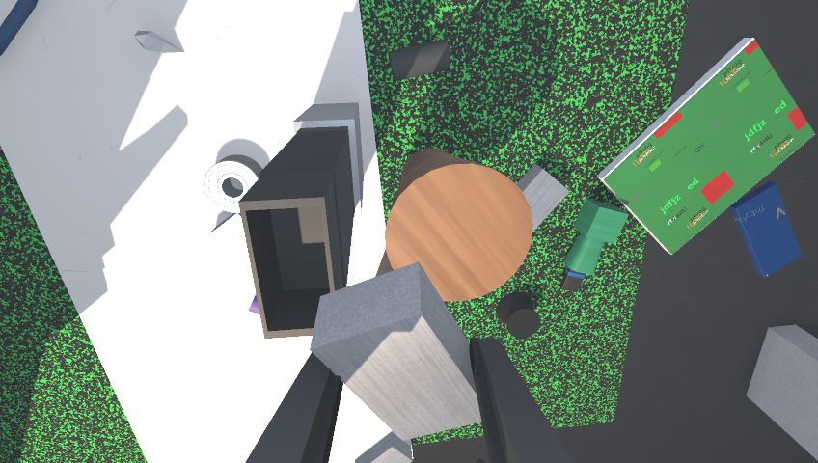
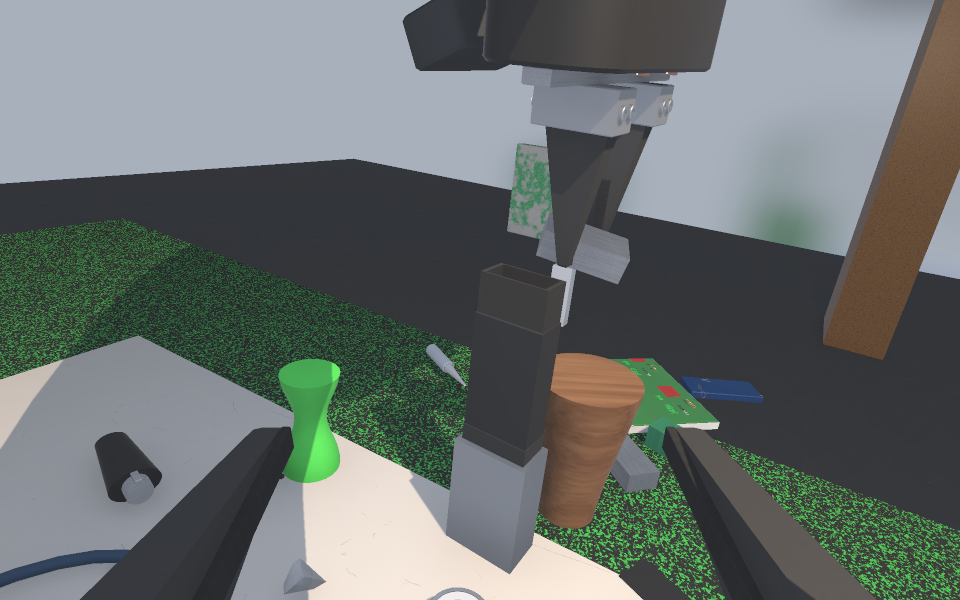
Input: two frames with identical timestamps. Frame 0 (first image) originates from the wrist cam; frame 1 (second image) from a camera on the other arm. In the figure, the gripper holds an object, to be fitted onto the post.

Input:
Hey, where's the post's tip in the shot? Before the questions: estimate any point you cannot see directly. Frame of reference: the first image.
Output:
[292, 272]
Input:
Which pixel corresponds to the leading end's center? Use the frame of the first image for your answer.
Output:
[409, 333]
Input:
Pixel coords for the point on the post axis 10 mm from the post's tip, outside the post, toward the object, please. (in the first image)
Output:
[284, 295]
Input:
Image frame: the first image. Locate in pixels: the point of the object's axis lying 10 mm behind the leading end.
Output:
[410, 371]
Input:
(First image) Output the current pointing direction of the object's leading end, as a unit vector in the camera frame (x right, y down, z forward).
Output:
[-0.01, -0.62, 0.78]
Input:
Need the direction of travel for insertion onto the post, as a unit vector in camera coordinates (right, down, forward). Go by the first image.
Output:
[-0.08, -0.38, 0.92]
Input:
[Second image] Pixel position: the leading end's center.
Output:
[577, 259]
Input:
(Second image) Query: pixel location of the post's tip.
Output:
[523, 276]
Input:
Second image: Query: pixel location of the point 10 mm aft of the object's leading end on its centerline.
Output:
[585, 241]
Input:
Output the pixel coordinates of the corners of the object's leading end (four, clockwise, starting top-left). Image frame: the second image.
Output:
[540, 235], [616, 262], [617, 284], [535, 255]
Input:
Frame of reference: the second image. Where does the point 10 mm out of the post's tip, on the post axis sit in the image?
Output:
[526, 255]
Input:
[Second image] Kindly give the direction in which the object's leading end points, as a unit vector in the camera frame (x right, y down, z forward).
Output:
[-0.27, 0.80, 0.53]
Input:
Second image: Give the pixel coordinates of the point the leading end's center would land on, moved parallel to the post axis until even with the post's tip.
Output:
[575, 271]
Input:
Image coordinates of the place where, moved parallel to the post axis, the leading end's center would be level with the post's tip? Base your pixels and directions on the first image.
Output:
[407, 318]
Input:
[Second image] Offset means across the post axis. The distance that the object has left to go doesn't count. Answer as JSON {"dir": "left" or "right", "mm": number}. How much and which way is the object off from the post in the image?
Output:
{"dir": "right", "mm": 24}
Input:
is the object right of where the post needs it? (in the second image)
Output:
yes
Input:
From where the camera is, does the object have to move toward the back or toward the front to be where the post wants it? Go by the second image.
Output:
front
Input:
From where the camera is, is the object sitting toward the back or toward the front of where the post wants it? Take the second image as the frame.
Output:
back
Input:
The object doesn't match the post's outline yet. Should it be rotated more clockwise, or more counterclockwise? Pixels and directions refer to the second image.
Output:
It should be rotated more clockwise.
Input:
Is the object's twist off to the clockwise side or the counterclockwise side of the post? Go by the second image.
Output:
counterclockwise
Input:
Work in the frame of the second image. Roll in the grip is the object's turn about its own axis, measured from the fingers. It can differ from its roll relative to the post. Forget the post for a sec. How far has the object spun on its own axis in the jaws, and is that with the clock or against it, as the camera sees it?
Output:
25 degrees against the clock
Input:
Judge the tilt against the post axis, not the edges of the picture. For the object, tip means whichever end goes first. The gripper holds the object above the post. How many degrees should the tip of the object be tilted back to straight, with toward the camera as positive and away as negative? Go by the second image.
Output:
+11°
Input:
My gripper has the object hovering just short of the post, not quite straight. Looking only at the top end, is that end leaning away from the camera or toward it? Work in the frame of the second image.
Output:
Toward the camera.
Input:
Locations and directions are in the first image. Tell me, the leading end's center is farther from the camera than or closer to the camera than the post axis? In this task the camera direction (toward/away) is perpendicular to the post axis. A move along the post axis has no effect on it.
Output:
farther
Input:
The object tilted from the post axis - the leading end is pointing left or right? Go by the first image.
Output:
right
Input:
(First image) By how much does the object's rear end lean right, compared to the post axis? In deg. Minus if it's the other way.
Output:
-2
